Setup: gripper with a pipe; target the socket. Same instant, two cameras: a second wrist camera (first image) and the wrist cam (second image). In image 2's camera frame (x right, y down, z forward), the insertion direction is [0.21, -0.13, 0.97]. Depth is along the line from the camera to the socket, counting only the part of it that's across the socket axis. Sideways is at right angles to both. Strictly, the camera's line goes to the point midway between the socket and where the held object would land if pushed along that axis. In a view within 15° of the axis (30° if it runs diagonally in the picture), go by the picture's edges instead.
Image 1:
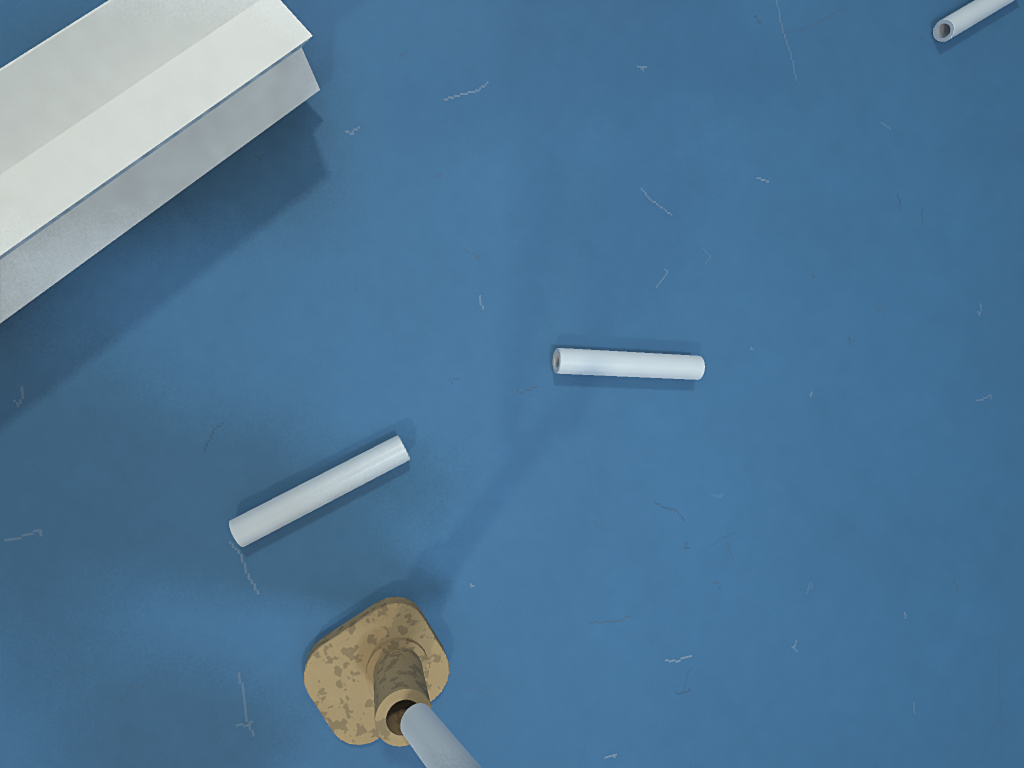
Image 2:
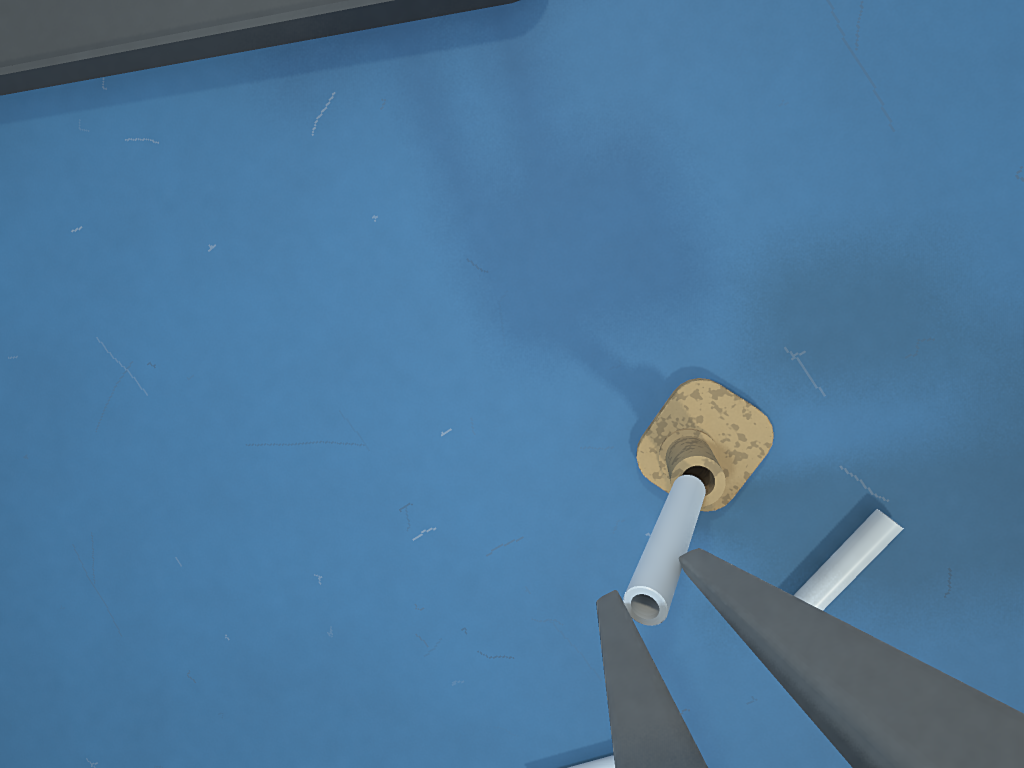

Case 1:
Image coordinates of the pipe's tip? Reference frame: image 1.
[416, 720]
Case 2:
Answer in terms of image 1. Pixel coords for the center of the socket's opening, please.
[403, 717]
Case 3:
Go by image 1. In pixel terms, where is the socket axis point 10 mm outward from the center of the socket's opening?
[406, 740]
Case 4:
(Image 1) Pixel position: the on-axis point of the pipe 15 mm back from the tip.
[440, 751]
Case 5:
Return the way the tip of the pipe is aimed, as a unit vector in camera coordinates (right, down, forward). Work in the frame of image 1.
[-0.51, 0.04, 0.86]
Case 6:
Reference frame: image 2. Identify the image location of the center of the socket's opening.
[697, 481]
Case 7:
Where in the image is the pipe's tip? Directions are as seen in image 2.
[688, 489]
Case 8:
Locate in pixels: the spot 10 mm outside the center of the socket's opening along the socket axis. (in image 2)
[702, 493]
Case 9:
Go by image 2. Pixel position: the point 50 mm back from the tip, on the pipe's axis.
[647, 600]
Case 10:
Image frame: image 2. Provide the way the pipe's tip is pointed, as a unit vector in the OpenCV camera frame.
[0.43, -0.26, 0.87]
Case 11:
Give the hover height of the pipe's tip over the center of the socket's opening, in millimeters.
3 mm
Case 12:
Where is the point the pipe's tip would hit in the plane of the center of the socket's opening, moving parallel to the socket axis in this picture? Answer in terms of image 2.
[688, 486]
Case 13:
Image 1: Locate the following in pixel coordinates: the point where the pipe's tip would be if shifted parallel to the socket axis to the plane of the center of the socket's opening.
[415, 715]
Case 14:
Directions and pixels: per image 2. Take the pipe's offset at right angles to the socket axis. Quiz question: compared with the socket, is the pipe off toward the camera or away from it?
Away from it
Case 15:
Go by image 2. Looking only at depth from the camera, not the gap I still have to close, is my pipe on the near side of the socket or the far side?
It's on the far side.
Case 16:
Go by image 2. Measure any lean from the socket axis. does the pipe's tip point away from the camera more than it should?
no
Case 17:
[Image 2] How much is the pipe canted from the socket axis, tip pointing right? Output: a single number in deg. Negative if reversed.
16
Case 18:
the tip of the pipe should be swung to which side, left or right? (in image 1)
right
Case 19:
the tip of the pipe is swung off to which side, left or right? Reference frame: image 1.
left
